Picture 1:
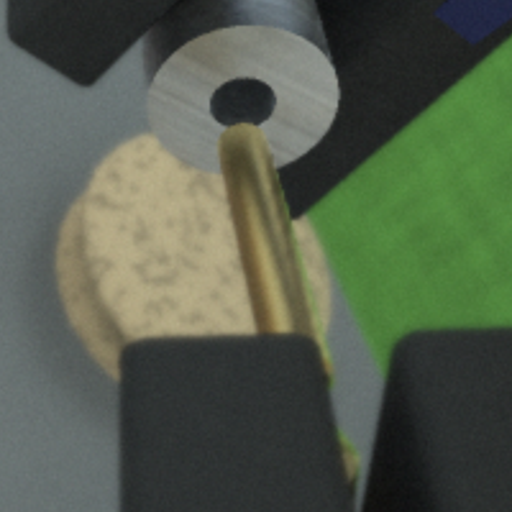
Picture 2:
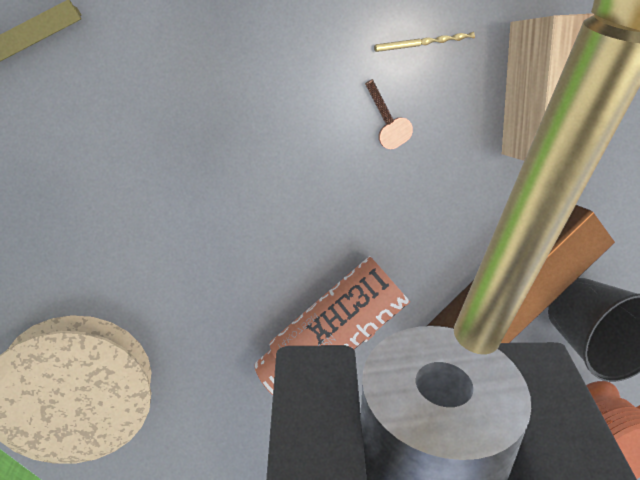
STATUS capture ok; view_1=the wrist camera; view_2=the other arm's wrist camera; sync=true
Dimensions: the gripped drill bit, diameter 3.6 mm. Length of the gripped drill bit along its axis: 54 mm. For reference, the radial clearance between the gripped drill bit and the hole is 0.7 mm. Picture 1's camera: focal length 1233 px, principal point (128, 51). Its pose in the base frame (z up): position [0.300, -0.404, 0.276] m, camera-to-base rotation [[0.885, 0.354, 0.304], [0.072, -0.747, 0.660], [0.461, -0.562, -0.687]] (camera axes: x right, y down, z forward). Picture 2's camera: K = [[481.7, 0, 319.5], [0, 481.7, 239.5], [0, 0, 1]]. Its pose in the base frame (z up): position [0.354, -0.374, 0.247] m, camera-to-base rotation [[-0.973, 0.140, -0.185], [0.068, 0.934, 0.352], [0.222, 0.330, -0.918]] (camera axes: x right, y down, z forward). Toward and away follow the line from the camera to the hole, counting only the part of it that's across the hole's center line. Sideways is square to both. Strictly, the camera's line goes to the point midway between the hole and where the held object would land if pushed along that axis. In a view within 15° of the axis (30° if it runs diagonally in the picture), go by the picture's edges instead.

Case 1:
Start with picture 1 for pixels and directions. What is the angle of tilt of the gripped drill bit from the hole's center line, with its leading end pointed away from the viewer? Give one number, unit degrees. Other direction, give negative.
9
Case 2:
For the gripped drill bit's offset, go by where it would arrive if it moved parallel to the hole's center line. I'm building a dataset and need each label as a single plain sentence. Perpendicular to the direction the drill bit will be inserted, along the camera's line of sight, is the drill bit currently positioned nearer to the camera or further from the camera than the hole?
It is positioned nearer to the camera.
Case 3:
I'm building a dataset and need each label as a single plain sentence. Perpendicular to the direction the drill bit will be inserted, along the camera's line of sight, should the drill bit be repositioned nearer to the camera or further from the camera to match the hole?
It should be repositioned further from the camera.
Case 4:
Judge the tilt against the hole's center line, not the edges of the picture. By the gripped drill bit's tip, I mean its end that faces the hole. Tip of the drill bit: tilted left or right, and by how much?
Left by 2°
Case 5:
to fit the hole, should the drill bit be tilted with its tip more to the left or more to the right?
right
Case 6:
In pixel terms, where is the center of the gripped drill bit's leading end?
(241, 143)
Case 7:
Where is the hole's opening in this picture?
(242, 103)
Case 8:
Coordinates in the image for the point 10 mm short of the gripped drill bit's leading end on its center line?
(262, 226)
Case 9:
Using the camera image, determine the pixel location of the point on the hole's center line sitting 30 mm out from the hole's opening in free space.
(304, 447)
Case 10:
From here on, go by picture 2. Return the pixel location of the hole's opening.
(444, 383)
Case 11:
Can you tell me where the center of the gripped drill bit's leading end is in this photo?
(475, 338)
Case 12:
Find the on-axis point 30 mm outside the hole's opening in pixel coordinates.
(517, 9)
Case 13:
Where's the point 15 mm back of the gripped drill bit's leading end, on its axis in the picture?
(549, 183)
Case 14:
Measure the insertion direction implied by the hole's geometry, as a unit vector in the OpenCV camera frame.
[0.01, 0.83, 0.56]
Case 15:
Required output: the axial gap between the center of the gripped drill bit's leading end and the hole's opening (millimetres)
6.1 mm
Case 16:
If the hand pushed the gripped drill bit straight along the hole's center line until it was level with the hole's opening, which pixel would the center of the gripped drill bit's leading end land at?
(463, 388)
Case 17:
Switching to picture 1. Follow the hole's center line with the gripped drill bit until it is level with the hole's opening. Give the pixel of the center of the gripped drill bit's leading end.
(232, 89)
